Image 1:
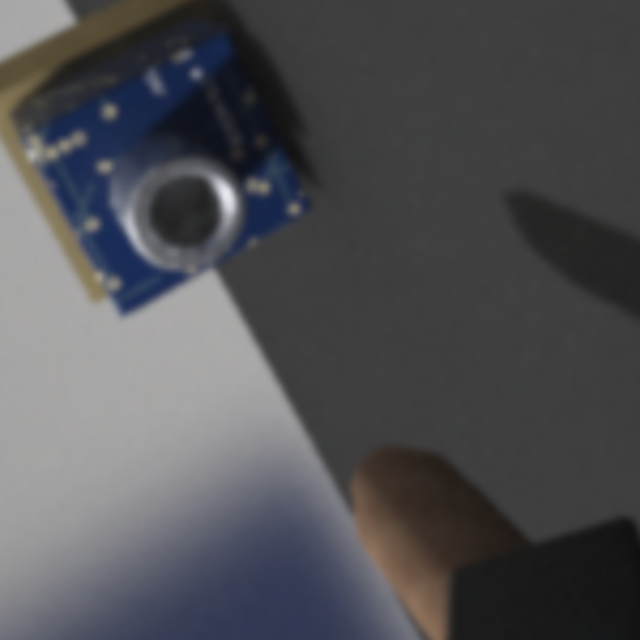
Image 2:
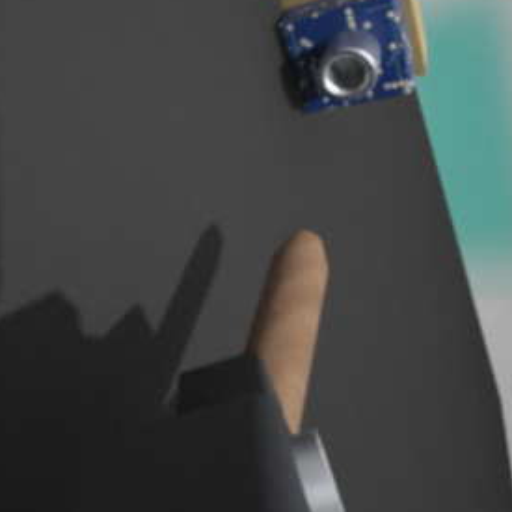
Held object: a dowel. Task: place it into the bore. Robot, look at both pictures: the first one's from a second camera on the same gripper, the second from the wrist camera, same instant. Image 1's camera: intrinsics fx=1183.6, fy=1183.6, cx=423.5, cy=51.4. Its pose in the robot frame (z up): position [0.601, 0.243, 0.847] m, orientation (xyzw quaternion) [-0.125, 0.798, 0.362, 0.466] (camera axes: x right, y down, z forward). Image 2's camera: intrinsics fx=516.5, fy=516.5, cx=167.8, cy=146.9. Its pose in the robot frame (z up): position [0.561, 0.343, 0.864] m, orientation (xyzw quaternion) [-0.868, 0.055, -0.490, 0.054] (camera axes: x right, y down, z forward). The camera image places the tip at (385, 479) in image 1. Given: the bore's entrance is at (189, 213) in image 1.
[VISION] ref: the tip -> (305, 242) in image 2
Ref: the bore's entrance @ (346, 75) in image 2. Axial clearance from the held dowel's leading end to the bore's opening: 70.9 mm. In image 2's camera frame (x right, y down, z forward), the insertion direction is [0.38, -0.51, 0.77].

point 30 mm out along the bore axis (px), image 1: (251, 285)
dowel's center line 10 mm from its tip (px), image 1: (438, 539)
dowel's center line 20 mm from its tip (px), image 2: (279, 347)
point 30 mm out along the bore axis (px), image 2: (331, 128)
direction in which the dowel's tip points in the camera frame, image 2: [0.37, -0.56, 0.74]
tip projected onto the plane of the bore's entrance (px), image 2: (351, 69)
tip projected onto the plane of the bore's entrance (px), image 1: (181, 227)
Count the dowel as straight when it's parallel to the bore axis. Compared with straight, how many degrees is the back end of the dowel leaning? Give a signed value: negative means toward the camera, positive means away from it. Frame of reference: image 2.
+3°
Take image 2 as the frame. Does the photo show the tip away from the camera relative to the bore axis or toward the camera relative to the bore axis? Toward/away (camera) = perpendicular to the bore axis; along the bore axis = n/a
toward
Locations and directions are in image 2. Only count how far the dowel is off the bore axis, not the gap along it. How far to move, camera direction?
1.9 mm away from the camera.
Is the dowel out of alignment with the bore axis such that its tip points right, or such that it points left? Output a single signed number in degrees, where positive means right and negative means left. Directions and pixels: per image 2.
-1
